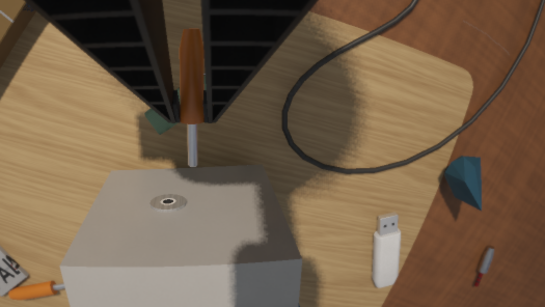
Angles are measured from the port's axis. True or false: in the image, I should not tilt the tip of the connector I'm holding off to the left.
True

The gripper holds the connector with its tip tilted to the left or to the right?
The tip is tilted to the left.

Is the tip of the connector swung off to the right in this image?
No.

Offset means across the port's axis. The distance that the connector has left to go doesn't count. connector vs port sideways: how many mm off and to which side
11 mm, right

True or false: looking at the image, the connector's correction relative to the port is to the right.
False
